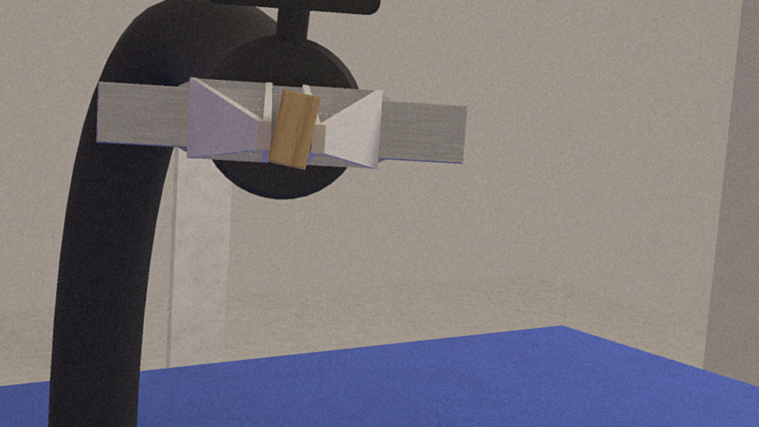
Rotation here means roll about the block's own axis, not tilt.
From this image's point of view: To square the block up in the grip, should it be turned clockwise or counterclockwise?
Counterclockwise
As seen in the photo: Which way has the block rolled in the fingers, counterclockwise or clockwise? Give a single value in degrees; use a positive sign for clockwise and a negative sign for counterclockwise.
9.1
